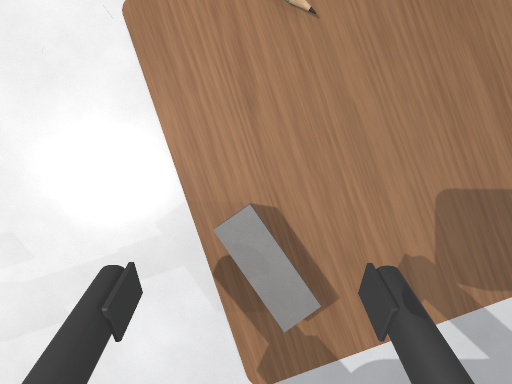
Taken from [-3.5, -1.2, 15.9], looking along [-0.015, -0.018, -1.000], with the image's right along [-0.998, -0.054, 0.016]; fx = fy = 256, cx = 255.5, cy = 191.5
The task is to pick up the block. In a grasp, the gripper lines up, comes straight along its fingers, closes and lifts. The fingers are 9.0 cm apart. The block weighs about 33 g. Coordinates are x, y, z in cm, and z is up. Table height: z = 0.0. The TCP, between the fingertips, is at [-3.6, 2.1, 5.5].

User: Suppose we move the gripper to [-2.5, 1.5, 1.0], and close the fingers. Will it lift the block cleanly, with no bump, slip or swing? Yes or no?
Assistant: Yes

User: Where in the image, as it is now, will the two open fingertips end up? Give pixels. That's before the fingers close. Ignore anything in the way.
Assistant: [154, 241] and [309, 242]
